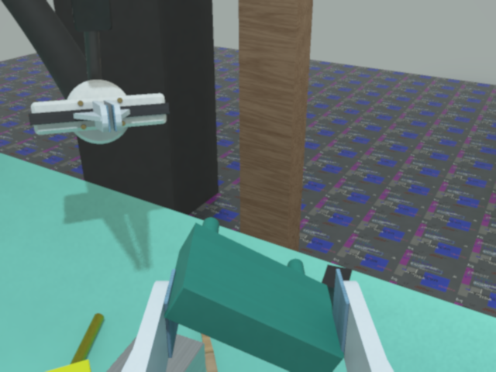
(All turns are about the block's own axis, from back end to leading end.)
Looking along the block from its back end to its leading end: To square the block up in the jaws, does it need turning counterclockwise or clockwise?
Counterclockwise
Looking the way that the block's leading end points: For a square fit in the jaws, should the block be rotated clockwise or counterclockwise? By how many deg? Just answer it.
29.0° counterclockwise
